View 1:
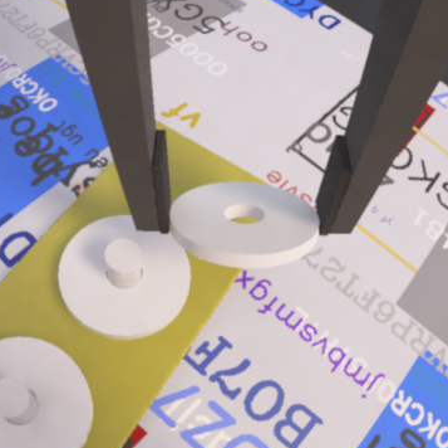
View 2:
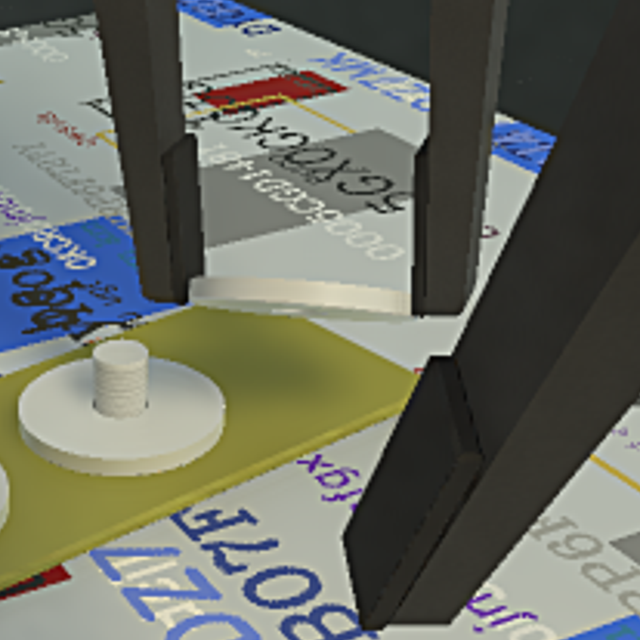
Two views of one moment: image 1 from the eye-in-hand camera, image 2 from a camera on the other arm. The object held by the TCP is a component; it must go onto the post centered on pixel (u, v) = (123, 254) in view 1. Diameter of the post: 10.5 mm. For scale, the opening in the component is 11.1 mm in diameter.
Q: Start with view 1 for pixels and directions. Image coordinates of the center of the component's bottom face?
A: (243, 226)
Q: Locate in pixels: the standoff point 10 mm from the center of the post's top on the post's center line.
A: (122, 237)
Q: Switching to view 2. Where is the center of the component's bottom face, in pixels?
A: (300, 311)
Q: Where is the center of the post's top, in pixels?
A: (120, 351)
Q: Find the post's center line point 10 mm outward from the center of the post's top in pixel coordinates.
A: (120, 304)
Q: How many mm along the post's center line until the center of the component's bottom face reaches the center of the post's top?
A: 11.6 mm
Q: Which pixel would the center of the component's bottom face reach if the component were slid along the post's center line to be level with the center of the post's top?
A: (295, 367)
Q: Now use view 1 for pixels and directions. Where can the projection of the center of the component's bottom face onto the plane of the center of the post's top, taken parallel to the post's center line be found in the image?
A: (237, 246)
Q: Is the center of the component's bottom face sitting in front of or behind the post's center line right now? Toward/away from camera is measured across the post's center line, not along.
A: Behind
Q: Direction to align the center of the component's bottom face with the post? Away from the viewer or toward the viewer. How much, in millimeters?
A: Toward, 8.2 mm
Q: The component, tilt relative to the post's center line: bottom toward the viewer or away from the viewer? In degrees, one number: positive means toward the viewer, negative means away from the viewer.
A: +28.7
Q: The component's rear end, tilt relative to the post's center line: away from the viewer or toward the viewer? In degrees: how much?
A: Away, 28.7°
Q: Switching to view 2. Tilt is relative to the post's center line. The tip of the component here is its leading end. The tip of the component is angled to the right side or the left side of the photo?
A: It is angled to the left side.
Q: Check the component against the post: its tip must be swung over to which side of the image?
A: Right
